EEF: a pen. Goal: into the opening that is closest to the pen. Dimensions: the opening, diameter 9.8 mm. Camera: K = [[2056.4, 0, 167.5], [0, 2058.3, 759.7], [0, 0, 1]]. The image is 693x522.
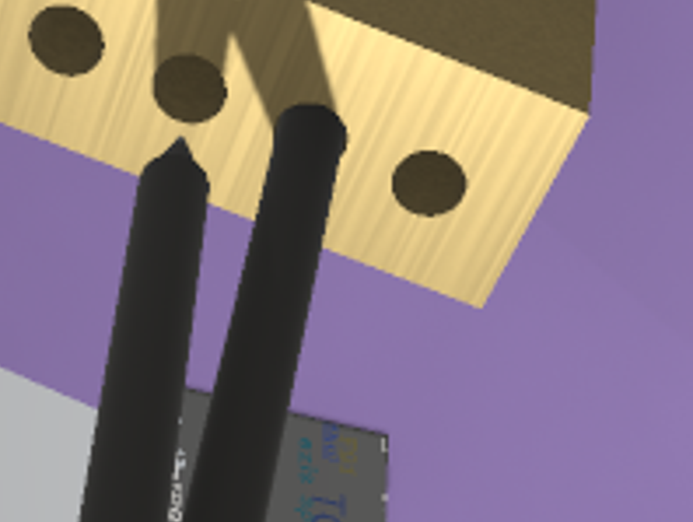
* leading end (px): (181, 138)
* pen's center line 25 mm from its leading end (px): (165, 241)
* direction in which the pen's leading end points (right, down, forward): [0.08, -0.69, 0.72]
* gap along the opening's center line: 9 mm
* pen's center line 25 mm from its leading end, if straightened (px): (146, 254)
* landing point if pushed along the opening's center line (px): (191, 102)

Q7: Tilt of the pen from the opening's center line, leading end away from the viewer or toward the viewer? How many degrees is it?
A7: 6° away

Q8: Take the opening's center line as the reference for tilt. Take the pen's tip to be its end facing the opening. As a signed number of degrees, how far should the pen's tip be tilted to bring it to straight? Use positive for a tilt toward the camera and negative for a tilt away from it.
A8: +6°

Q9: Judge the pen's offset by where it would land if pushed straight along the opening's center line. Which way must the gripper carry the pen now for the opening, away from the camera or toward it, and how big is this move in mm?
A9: Toward the camera, 2 mm.

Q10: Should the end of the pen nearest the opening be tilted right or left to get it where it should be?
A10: right

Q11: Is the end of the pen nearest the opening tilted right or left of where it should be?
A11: left
